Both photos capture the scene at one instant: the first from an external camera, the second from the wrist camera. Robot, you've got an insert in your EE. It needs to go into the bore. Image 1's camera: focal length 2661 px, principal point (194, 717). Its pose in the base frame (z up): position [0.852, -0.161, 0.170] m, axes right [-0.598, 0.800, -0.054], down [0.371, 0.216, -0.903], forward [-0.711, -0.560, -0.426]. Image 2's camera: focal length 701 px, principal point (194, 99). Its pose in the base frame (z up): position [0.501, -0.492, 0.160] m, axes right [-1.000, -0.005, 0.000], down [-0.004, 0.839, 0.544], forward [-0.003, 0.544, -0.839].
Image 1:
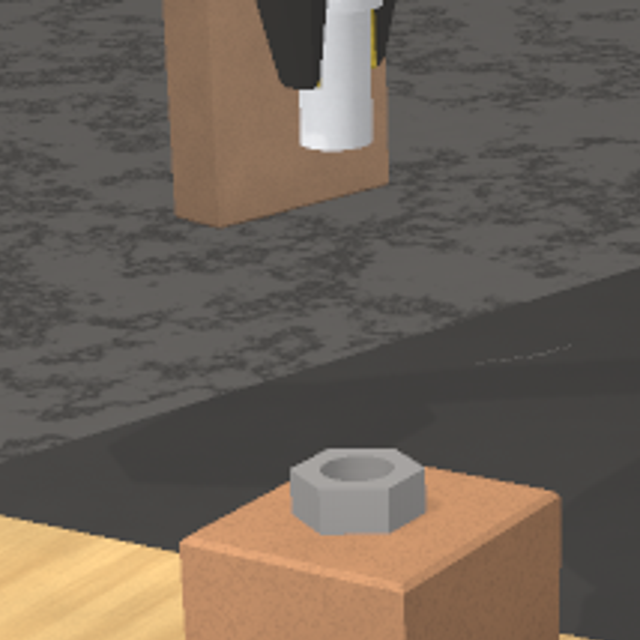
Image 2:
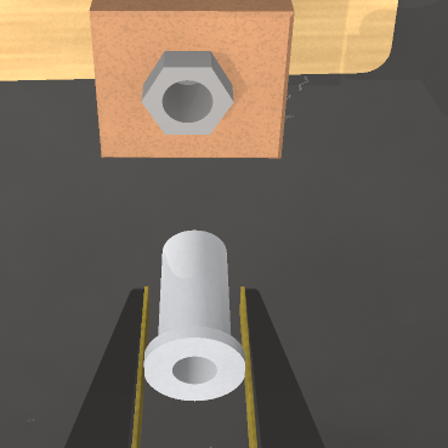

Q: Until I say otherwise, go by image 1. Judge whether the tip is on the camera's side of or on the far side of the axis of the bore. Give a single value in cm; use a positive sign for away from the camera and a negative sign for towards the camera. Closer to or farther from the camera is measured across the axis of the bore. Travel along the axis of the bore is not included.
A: 0.33

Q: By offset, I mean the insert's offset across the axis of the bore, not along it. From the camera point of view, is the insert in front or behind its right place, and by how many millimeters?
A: Behind, 3.3 mm

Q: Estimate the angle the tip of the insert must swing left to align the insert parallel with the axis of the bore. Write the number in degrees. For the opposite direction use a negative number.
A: -1
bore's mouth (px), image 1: (357, 468)
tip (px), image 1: (336, 141)
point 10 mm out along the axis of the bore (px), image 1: (355, 411)
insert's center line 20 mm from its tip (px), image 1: (334, 15)
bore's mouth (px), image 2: (187, 102)
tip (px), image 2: (194, 253)
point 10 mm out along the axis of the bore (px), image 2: (187, 125)
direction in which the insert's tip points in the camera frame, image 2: [0.00, -0.56, 0.83]
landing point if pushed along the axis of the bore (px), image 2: (194, 90)
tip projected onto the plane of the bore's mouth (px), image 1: (346, 462)
